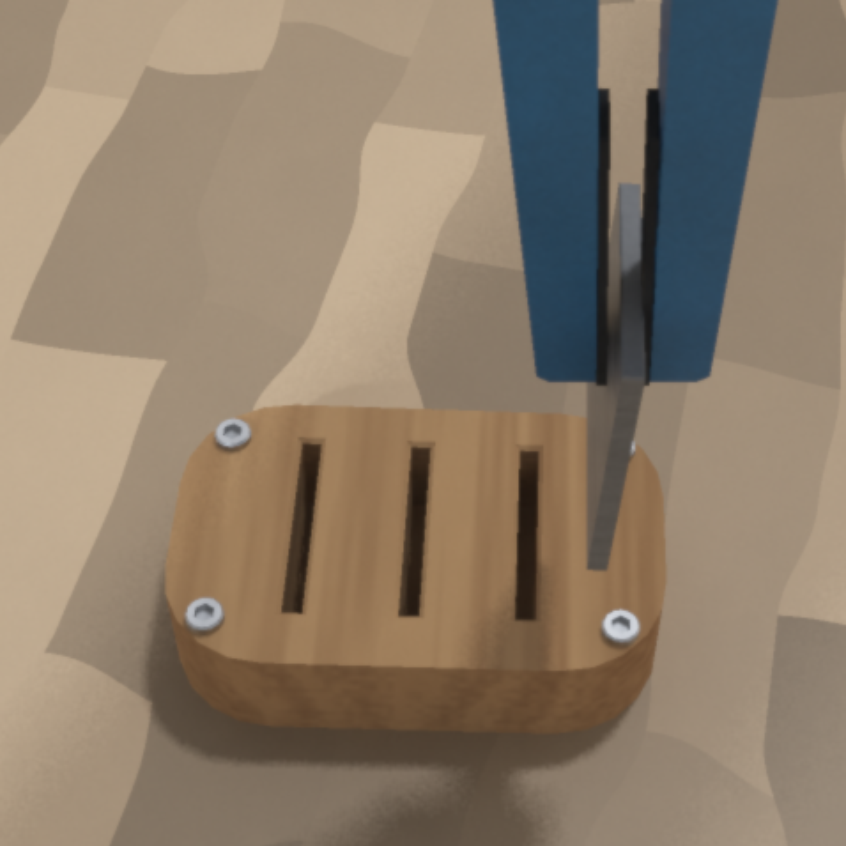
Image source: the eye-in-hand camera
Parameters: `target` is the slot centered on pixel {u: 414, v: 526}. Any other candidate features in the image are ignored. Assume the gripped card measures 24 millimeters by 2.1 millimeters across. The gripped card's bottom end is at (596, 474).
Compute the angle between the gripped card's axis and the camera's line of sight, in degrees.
35.4°
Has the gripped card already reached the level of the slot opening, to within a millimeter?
no
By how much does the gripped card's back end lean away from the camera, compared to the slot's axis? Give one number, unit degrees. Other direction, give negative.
-1.5
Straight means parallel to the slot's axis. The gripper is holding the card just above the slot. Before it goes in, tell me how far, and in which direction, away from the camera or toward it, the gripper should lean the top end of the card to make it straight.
1.5 degrees, away from the camera
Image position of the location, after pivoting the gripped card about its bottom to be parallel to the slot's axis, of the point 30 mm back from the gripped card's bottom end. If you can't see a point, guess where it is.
(615, 282)
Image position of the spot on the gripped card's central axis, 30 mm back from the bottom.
(629, 290)
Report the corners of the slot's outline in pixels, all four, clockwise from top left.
(411, 444), (430, 445), (419, 614), (398, 614)
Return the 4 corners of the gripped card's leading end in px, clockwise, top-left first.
(586, 384), (605, 385), (606, 572), (586, 571)
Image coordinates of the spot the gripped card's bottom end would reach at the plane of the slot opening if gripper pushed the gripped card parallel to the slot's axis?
(584, 596)
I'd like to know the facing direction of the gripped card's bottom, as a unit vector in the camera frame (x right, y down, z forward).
[-0.10, 0.62, 0.78]
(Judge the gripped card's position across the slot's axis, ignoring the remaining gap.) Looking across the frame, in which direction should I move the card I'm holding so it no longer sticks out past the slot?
To the left.
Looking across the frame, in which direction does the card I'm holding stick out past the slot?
To the right.
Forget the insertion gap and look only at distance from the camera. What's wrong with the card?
Too close to the camera.
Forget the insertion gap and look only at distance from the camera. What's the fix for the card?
Move it away from the camera.
